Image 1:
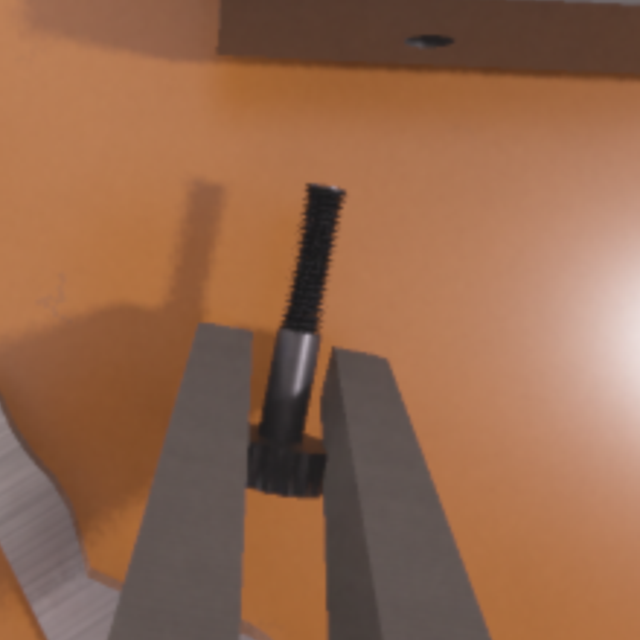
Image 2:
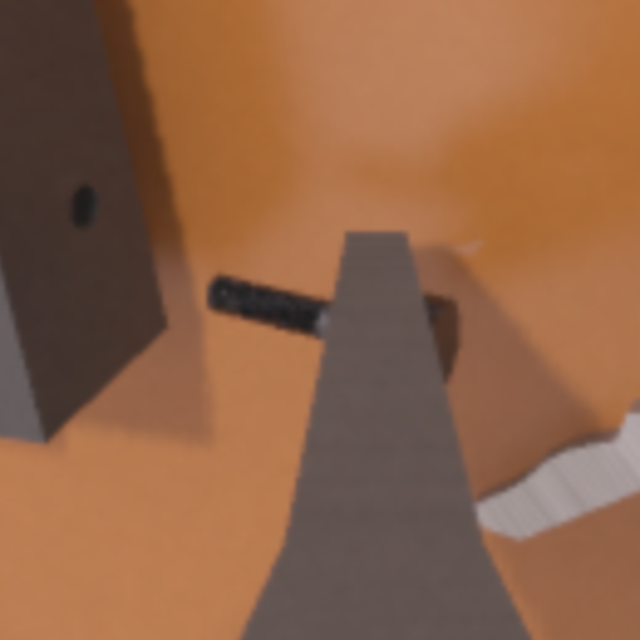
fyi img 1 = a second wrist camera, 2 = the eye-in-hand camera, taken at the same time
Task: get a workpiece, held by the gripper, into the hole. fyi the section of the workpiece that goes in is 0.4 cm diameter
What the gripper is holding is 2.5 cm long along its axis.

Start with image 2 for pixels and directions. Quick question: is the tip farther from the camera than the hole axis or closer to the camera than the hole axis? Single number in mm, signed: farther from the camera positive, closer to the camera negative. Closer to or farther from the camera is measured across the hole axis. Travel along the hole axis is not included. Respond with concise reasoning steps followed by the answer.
Image 2: tip at [214, 292], hole at [84, 207]
Image 1: tip at [326, 187], hole at [429, 41]
Let g be the gap along the axis, d the offset away from image 2's camera, and s the offset downward in image 2
s ≈ 7.5 mm
In image 2 it looks 13.8 mm out along the axis: 0.79 g + 0.61 d - 0.02 s = 13.8
In image 1 it looks -9.1 mm across the axis (right is positive): -0.7 d - 0.71 s = -9.1
Solving: g = 13.5 mm, d = 5.4 mm
Answer: 5.4

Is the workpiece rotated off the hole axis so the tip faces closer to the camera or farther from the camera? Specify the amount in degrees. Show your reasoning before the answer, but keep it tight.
If it were straight, the workpiece would be seen about 57° from end-on
It's seen about 63° from end-on
Its back end leans 63 - 57 = 6° farther from the camera, so its tip points closer to the camera
Answer: 6° closer

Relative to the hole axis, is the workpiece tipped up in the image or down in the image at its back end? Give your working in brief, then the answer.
Tip at [214, 292]
20 mm back along its center line: [396, 338]
If it were straight, that would be at [391, 308]
The difference has a component of 29.7 px down in the image
At about 10.83 px/mm, that's 29.7 / 10.83 = 2.7 mm
Its back end leans asin(2.7 / 20) = 8° that way, so its tip points up in the image
Answer: down
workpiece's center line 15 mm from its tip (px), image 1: [294, 360]
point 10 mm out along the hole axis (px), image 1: [430, 150]
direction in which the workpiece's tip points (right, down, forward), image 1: [0.19, -0.96, 0.19]
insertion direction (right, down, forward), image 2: [-0.85, 0.04, 0.53]
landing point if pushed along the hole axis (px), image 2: [108, 282]
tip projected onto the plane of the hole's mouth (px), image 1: [328, 39]

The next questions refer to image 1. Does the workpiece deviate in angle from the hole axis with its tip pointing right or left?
right

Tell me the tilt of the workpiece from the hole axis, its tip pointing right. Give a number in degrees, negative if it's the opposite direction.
10

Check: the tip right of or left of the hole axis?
left

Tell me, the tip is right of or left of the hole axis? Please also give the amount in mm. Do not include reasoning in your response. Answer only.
9.2 mm left
